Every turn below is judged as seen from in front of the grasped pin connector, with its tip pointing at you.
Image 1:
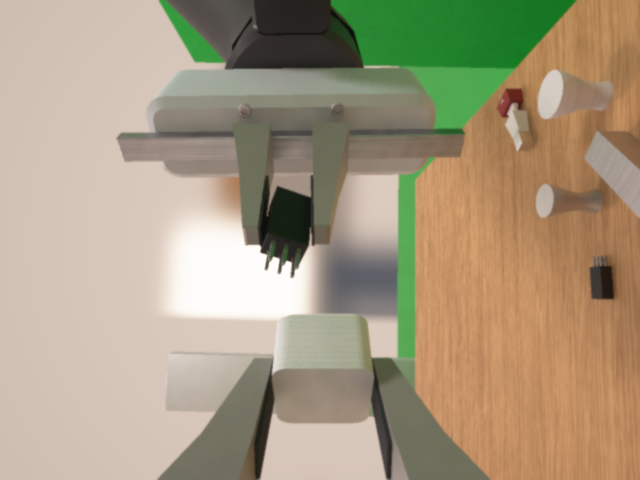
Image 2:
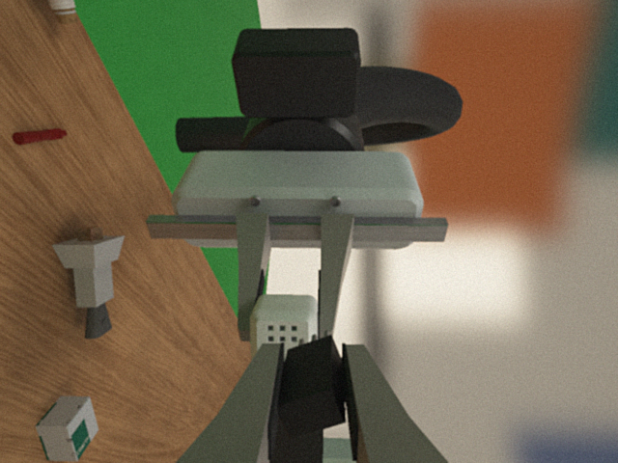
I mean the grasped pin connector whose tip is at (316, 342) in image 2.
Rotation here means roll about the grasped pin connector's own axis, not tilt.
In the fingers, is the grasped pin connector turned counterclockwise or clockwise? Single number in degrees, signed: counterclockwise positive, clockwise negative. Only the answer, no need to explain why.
-22

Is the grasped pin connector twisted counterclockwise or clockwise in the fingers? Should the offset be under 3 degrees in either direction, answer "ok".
Clockwise

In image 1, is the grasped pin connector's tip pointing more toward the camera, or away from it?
Toward
